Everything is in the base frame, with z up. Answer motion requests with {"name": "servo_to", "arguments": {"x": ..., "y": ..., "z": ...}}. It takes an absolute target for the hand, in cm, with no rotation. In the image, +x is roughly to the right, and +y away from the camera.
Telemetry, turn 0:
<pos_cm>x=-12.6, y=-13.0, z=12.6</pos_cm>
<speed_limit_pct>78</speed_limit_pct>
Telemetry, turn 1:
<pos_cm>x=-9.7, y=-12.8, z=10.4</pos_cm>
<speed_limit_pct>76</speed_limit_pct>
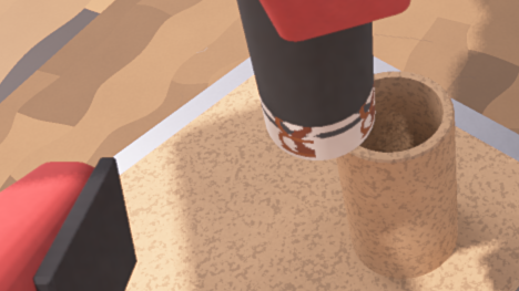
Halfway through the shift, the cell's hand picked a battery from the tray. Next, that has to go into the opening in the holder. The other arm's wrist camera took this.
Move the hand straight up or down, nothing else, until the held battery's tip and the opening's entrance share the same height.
{"name": "servo_to", "arguments": {"x": -9.7, "y": -12.8, "z": 9.2}}
